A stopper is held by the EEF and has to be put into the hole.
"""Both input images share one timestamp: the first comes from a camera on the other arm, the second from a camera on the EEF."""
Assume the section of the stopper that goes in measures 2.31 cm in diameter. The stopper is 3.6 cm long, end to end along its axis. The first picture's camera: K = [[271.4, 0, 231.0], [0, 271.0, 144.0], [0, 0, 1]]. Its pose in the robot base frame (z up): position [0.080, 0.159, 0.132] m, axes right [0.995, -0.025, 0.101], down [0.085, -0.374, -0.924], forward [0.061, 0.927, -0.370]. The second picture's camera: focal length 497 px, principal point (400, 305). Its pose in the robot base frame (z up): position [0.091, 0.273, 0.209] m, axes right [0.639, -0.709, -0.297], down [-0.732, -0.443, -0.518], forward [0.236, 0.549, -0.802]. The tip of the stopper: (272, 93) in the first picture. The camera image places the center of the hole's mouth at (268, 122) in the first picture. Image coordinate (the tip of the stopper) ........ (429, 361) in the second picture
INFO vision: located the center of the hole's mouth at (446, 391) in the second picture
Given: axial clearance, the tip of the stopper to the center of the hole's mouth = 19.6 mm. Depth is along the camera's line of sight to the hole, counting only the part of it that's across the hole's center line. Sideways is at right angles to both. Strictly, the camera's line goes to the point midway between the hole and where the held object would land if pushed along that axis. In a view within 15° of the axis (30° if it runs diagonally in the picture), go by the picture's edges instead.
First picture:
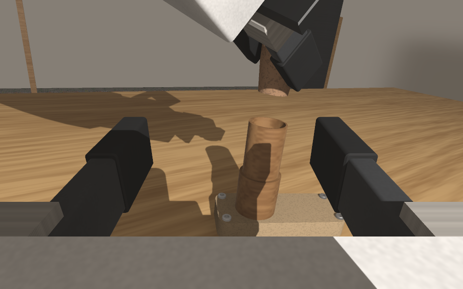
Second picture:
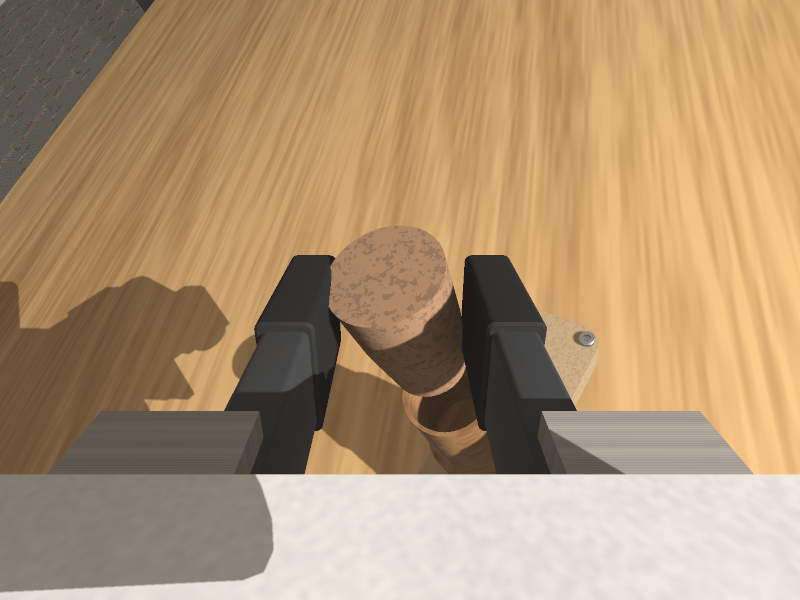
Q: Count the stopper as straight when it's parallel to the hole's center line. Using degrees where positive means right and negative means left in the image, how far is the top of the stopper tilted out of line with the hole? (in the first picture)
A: 1.9°
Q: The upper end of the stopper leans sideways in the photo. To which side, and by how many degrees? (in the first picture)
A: Right, 1.9°
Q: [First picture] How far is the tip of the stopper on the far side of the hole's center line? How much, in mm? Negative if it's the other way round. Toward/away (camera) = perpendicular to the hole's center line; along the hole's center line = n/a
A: 0.0
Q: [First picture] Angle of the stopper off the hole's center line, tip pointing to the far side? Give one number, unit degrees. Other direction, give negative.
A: -1.6
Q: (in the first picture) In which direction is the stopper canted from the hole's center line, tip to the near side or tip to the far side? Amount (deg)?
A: Near side, 1.6°
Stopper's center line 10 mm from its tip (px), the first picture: (275, 77)
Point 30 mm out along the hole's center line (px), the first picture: (275, 76)
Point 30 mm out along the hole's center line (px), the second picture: (417, 341)
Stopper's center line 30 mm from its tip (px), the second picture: (392, 291)
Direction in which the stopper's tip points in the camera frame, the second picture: [0.29, 0.56, 0.78]
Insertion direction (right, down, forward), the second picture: [0.30, 0.52, 0.80]
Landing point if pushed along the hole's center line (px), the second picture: (446, 391)
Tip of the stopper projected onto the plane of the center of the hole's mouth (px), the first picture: (268, 122)
